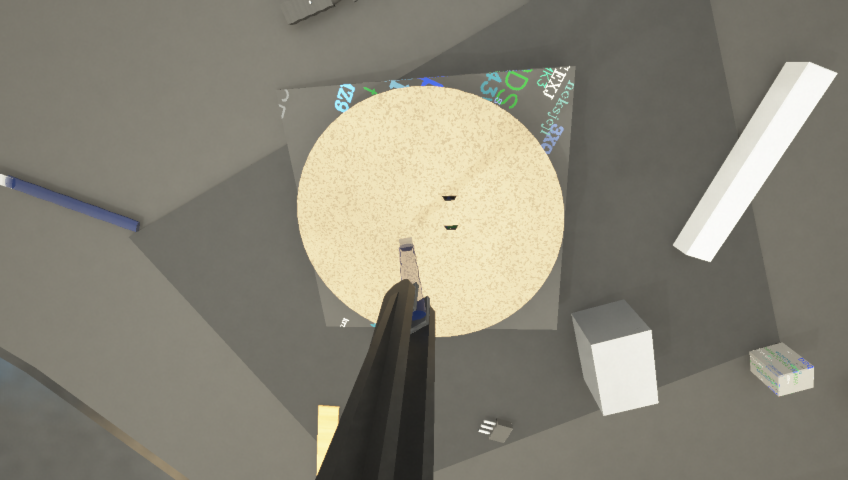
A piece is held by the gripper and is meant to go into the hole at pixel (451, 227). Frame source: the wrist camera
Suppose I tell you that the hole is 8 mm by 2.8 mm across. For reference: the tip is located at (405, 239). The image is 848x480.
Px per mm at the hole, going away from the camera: 1.7
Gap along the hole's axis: 12.3 mm
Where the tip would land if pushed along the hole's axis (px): (409, 230)

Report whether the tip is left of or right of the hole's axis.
Left

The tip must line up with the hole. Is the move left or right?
Right

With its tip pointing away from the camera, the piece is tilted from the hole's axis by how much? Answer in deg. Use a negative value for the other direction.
10

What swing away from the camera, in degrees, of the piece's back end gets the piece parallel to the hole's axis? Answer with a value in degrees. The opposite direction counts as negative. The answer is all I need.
10

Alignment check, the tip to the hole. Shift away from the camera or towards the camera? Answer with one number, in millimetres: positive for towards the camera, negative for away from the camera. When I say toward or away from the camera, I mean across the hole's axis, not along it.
8.4

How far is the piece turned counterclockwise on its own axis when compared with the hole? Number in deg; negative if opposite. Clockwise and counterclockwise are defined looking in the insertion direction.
3
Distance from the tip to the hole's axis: 22.6 mm
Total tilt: 14°
